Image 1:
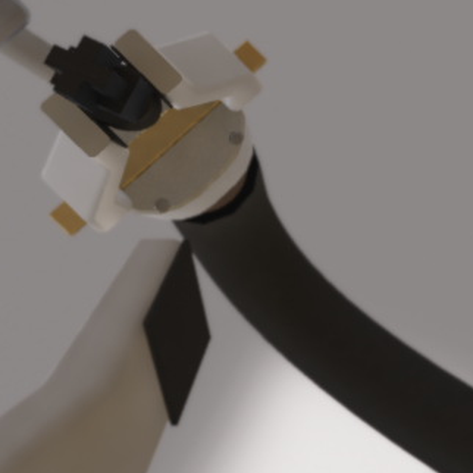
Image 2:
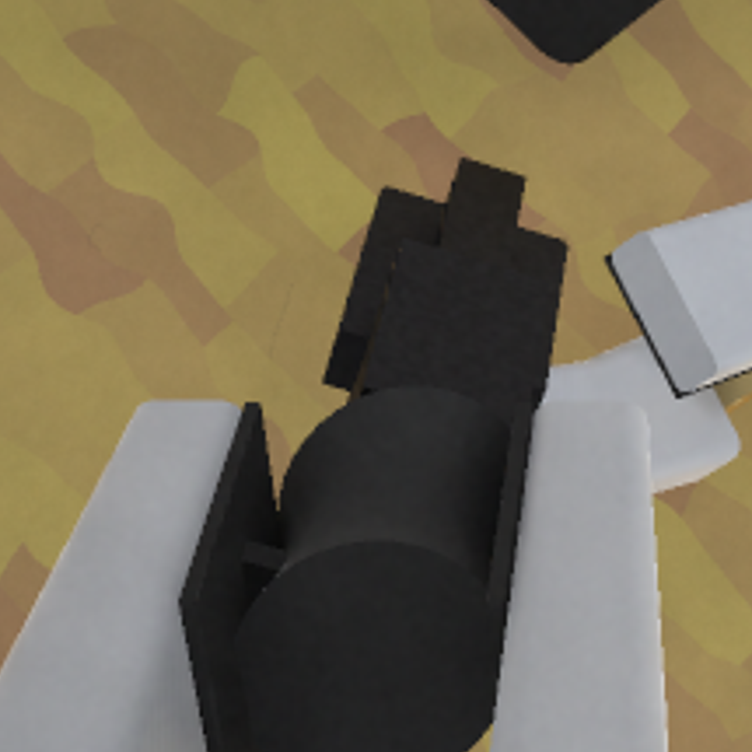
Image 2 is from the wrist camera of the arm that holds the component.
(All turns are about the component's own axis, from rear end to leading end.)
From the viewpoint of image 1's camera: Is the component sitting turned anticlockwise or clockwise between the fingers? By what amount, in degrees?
anticlockwise, 20°
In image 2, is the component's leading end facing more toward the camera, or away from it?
away
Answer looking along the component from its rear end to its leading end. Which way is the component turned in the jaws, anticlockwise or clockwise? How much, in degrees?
clockwise, 20°
